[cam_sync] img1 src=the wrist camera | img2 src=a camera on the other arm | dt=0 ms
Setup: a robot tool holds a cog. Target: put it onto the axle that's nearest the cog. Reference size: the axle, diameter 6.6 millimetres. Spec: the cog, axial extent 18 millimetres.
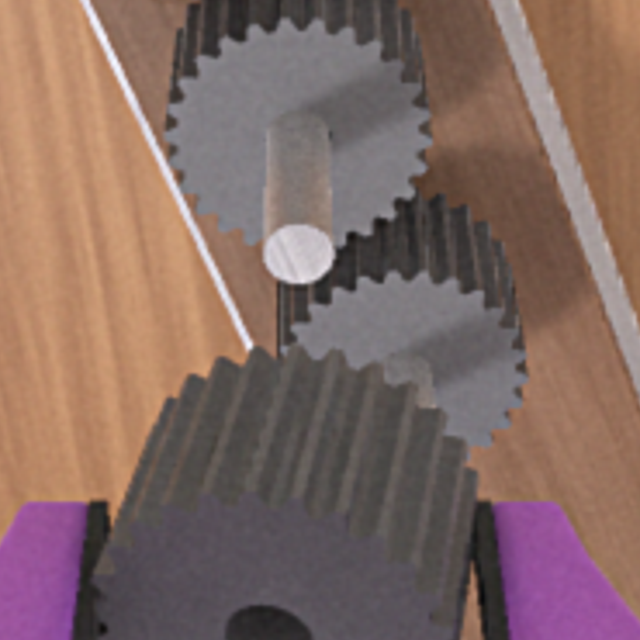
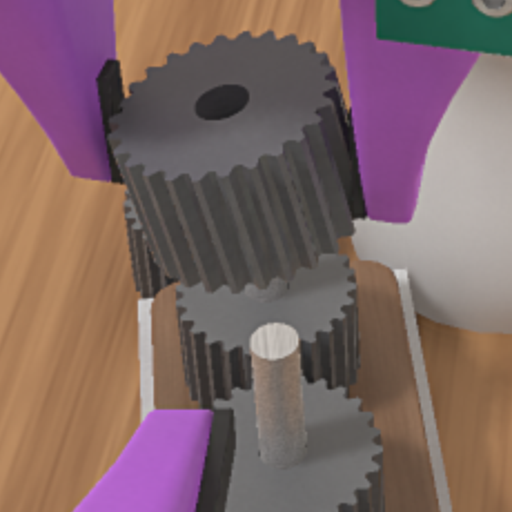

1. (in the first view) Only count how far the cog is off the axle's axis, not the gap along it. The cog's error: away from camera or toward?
Away from the camera.
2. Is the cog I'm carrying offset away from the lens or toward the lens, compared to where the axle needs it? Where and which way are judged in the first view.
It's offset away from the lens.
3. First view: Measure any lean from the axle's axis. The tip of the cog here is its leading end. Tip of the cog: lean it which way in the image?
Left
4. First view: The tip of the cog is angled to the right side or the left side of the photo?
It is angled to the right side.
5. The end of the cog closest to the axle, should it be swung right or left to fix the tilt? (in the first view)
It should be swung left.
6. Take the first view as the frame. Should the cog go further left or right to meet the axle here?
left
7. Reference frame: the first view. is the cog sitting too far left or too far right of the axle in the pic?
too far right
